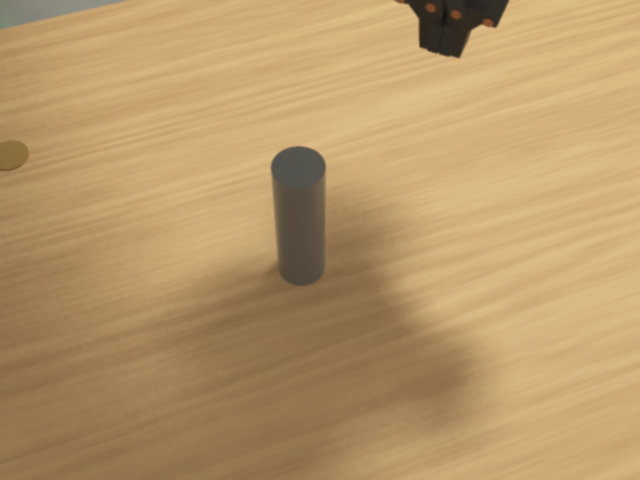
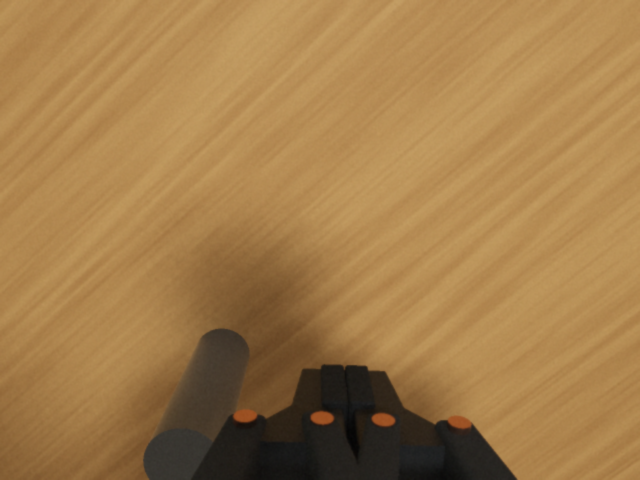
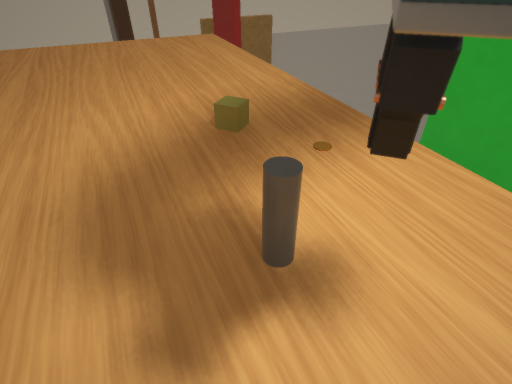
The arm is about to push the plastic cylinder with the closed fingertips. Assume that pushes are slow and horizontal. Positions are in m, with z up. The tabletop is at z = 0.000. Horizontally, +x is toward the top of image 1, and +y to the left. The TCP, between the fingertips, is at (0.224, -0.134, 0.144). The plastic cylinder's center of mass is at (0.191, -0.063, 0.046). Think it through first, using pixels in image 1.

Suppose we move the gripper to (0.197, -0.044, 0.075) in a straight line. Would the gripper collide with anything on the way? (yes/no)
Path of the gripper's tip: (443, 43) to (263, 177)
Height above the table: 0.144 m to 0.075 m
After 0.090 m, a finger hits the plastic cylinder at (304, 146).
Answer: yes
